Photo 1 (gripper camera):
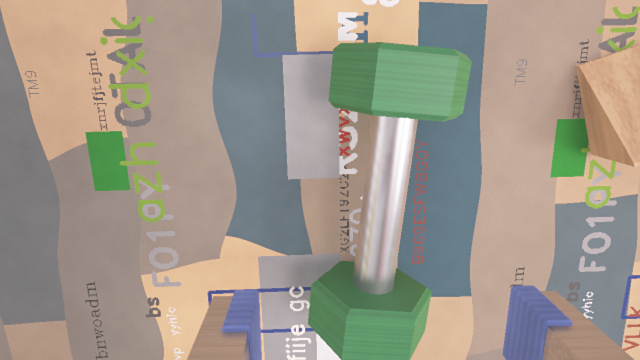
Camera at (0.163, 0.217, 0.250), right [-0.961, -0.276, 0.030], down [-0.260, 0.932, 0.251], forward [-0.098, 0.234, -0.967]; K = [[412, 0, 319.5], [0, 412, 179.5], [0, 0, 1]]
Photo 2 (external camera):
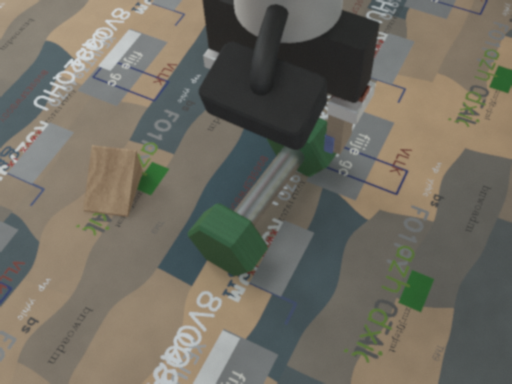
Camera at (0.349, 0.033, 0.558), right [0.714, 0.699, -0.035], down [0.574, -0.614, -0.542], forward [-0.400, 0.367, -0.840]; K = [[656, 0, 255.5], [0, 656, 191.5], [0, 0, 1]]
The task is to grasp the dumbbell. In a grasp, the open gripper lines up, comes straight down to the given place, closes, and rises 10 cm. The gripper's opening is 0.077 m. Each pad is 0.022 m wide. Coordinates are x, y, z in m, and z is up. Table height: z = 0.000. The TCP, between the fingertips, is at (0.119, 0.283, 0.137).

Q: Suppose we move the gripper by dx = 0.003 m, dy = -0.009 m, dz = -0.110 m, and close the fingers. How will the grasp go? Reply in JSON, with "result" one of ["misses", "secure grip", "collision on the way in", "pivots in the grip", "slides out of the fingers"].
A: {"result": "secure grip"}

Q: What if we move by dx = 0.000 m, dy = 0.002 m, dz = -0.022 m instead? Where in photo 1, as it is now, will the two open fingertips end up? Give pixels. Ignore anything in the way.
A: (266, 293) and (476, 290)
